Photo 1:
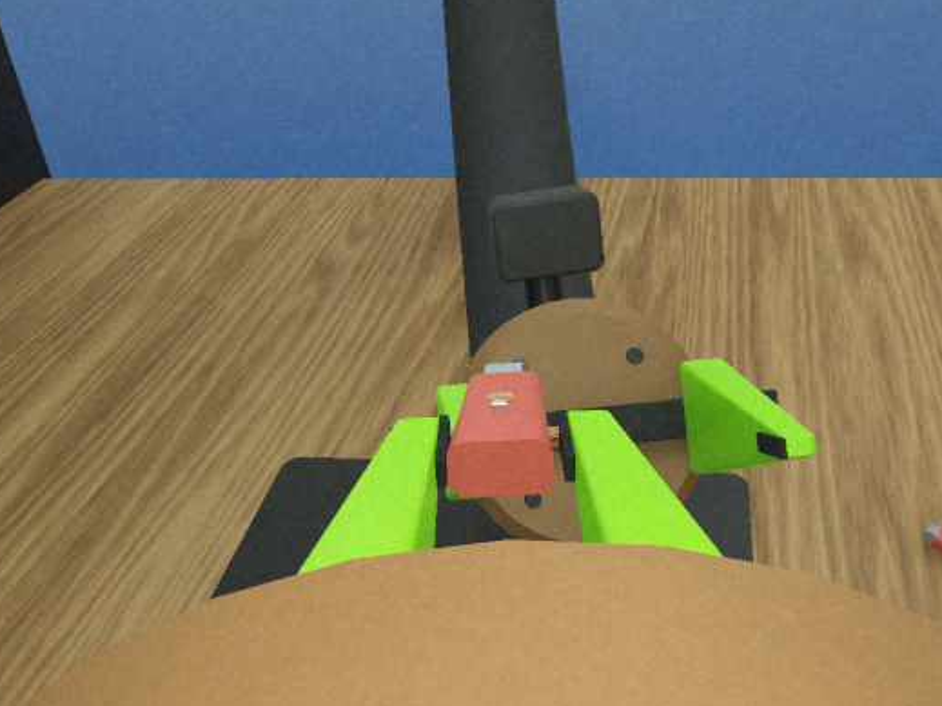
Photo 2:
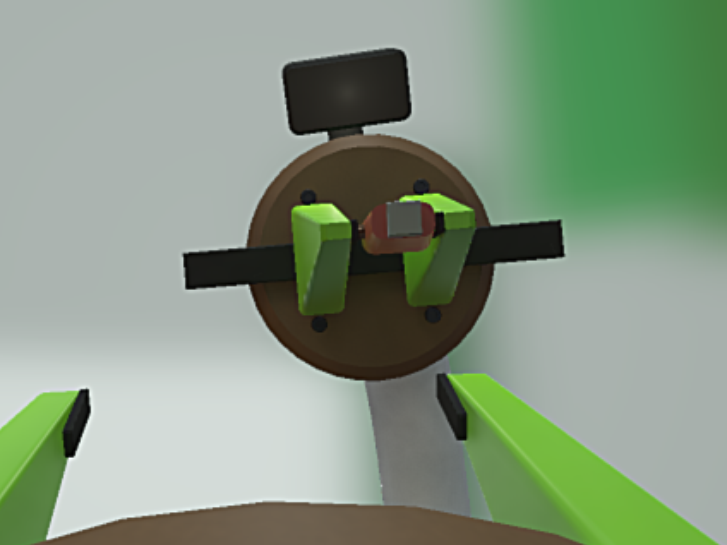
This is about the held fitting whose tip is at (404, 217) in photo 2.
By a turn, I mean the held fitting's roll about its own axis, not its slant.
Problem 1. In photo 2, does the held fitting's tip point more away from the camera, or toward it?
toward
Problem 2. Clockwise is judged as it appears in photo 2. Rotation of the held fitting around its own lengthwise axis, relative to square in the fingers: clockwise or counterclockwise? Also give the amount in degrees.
clockwise, 1.4°
